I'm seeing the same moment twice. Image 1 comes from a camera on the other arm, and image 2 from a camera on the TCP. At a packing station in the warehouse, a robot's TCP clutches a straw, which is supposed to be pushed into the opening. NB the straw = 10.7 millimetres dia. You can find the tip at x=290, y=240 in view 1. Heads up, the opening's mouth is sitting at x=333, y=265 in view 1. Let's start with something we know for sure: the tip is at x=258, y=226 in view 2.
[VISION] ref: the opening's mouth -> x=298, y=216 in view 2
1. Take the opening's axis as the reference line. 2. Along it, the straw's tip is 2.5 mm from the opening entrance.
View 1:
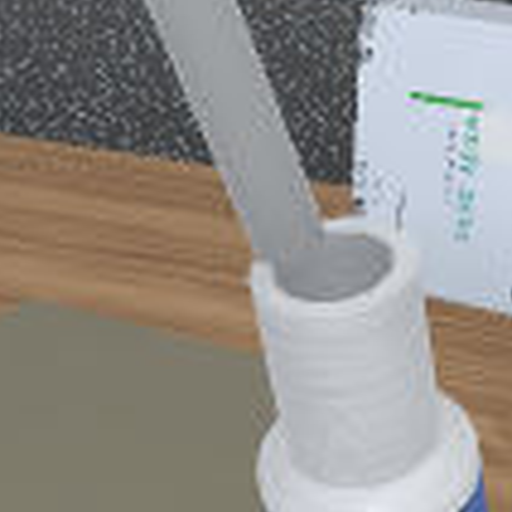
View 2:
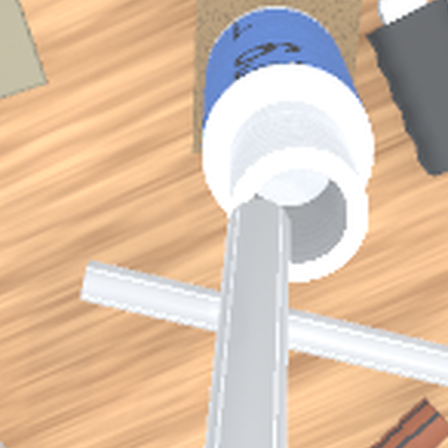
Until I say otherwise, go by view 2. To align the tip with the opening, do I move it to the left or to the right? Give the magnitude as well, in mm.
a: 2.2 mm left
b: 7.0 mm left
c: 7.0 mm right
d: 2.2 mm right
c
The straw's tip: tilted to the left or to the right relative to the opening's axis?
Right
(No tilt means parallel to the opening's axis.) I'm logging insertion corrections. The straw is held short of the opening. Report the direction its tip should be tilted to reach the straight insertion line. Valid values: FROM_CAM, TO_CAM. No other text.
FROM_CAM
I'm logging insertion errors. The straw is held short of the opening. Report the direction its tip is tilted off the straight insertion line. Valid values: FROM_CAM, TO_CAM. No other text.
TO_CAM
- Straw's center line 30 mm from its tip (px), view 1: x=219, y=68
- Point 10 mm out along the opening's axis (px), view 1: x=322, y=205
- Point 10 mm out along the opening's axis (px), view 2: x=302, y=237
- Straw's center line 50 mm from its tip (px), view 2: x=247, y=411
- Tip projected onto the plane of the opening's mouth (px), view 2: x=258, y=221
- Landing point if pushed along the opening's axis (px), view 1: x=292, y=254
